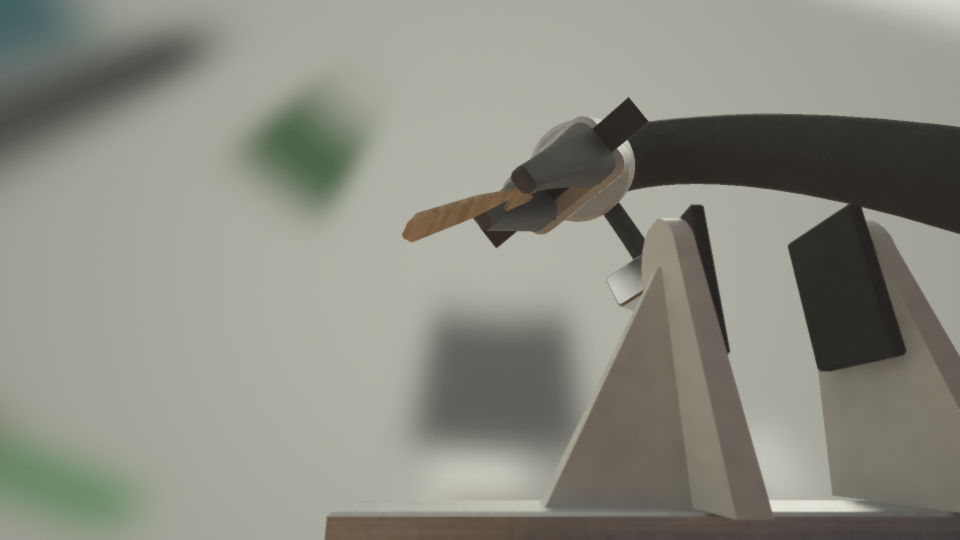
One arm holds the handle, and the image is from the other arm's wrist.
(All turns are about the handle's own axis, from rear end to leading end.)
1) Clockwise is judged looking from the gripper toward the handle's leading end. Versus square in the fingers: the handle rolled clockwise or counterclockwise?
clockwise
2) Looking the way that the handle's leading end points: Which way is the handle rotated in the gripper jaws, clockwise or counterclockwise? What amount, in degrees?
clockwise, 18°
